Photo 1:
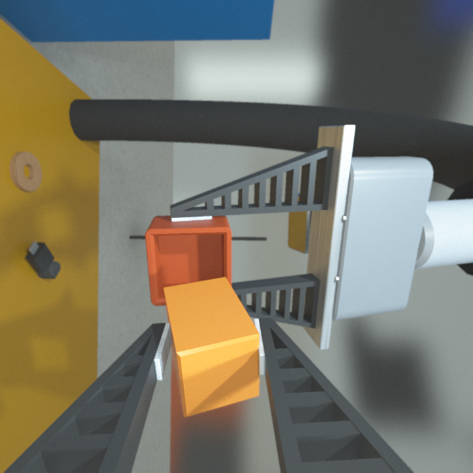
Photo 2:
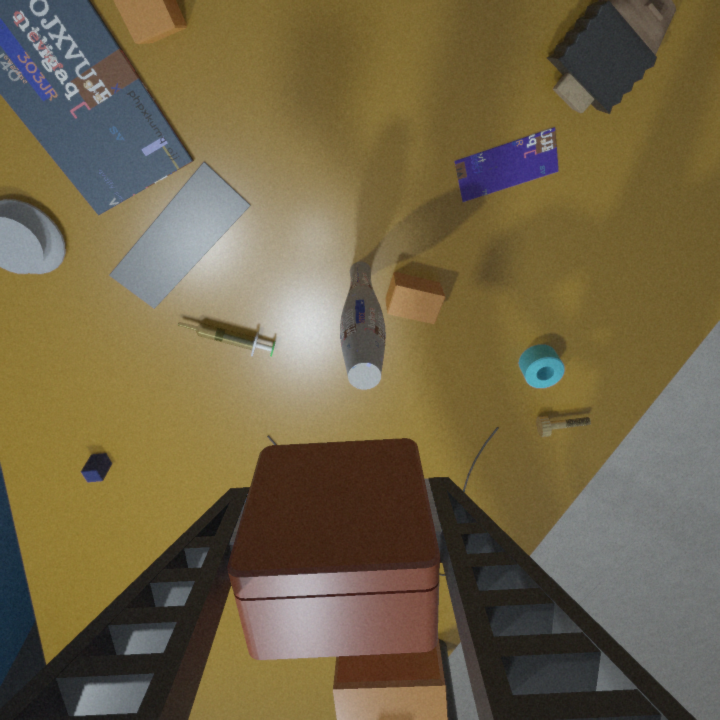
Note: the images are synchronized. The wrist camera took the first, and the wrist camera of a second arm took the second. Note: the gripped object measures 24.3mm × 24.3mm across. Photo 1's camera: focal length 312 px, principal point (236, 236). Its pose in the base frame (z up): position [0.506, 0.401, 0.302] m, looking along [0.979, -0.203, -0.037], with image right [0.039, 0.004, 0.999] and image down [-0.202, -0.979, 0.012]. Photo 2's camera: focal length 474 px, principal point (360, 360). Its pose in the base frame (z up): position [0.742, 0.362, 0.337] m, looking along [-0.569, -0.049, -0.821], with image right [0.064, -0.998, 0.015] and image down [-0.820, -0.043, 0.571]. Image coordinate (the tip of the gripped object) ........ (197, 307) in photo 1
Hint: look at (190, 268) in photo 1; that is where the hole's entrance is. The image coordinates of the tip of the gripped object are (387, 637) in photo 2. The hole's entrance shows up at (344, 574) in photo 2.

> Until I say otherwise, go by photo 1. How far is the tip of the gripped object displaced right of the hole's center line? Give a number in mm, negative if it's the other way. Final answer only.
3.4

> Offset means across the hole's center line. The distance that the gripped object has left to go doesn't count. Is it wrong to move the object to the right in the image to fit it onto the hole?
Yes
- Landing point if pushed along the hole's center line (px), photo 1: (197, 286)
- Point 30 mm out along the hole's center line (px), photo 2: (352, 656)

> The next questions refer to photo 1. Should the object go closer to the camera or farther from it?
Closer

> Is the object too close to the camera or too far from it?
Too far
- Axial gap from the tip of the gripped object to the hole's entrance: 18.9 mm
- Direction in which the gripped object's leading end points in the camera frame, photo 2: [-0.09, -0.96, -0.26]

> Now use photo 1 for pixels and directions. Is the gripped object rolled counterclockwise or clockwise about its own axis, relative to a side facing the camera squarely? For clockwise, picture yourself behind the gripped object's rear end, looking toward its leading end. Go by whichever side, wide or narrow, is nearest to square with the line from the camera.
Clockwise

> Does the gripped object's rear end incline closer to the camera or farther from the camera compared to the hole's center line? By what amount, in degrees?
1° farther
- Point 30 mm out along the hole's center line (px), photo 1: (188, 302)
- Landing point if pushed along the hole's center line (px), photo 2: (385, 583)

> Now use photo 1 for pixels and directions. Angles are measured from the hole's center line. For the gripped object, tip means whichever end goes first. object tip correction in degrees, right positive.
11

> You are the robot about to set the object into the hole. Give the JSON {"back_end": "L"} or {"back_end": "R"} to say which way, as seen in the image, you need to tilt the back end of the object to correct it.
{"back_end": "L"}
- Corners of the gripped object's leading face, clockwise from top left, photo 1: (165, 288), (222, 278), (225, 324), (171, 336)

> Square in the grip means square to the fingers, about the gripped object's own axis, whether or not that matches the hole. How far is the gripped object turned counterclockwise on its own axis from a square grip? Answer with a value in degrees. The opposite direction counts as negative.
-1
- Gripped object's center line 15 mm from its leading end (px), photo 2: (392, 686)

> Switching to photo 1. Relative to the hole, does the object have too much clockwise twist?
No.
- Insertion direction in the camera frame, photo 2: [-0.05, -0.90, -0.44]

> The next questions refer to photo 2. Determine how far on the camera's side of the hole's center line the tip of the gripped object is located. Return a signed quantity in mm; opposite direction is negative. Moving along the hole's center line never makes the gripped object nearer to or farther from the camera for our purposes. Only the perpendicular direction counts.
3.2

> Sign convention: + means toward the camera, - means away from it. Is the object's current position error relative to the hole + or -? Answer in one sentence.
The error is +.
